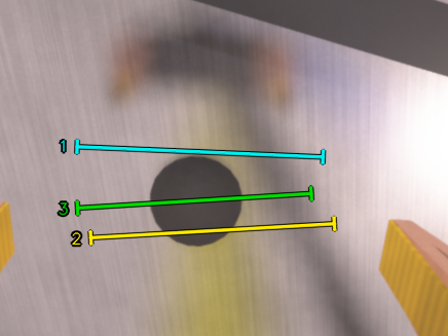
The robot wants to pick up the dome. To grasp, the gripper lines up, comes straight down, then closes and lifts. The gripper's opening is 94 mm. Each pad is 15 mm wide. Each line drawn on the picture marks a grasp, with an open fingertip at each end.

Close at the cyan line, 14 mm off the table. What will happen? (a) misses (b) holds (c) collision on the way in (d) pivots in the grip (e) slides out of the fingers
a
